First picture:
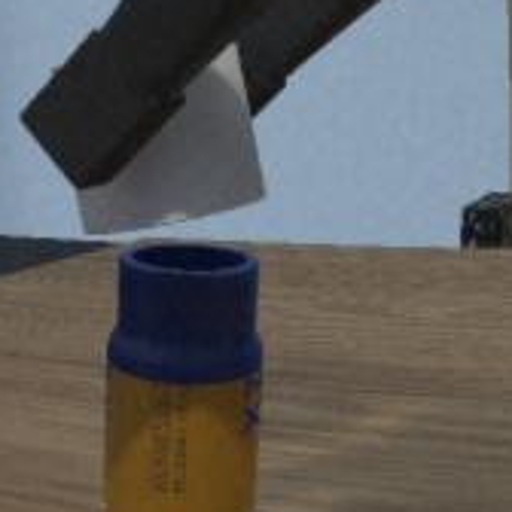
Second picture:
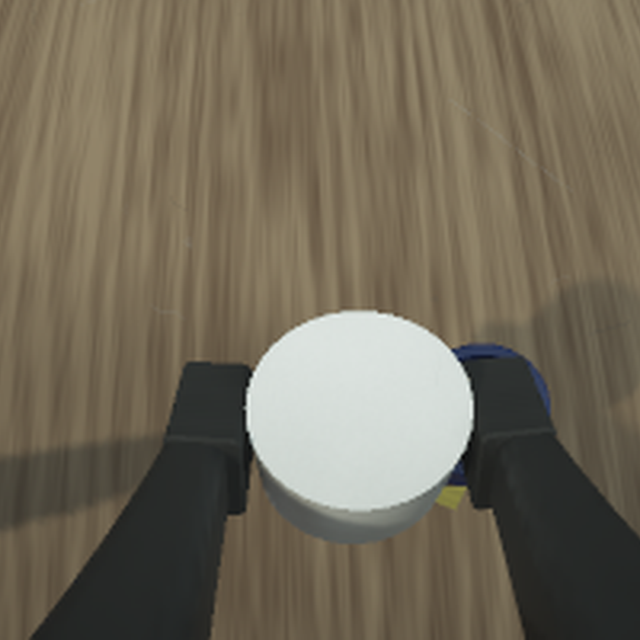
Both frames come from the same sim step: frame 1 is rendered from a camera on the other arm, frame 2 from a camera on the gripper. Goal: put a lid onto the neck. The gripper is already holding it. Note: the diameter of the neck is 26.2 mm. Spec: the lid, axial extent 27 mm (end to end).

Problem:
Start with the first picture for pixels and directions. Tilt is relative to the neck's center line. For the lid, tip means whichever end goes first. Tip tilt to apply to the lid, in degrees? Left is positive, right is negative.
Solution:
+14°

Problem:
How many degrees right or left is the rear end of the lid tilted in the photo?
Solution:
14° left.

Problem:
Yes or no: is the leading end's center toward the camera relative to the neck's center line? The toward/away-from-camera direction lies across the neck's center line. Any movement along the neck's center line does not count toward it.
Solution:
yes

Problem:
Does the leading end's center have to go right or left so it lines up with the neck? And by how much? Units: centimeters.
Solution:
0.3 cm right

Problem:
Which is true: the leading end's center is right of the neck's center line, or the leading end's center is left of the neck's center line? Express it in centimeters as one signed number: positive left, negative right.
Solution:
0.3

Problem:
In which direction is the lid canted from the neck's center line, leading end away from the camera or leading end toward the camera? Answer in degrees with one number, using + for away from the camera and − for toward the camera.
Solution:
-6
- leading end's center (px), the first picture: [175, 215]
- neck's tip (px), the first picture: [189, 257]
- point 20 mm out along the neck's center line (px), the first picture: [193, 150]
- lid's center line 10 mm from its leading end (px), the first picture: [163, 154]
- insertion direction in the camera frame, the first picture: [-0.04, 1.00, 0.05]
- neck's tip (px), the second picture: [481, 409]
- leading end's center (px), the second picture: [353, 459]
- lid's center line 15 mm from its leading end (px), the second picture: [356, 432]
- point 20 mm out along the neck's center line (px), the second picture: [505, 399]
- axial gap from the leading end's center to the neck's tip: 1.3 cm
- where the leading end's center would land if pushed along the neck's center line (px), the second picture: [349, 460]
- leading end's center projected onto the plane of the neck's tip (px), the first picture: [172, 290]

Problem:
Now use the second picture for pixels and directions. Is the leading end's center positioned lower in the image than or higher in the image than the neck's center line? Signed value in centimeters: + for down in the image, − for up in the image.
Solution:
0.8

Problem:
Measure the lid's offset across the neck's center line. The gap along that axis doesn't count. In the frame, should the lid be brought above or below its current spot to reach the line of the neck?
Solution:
Above
